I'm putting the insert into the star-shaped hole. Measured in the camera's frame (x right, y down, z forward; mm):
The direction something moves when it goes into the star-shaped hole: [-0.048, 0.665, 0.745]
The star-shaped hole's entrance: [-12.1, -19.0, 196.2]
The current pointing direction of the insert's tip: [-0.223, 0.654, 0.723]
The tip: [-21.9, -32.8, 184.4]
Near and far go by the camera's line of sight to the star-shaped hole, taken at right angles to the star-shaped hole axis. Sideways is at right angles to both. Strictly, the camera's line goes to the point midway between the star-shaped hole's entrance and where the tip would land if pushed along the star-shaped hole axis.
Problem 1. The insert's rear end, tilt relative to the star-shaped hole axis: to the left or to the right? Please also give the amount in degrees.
right, 10°
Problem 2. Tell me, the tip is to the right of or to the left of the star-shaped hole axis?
left
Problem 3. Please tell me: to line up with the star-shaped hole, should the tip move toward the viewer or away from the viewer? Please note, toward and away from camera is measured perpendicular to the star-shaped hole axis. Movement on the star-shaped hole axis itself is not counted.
toward
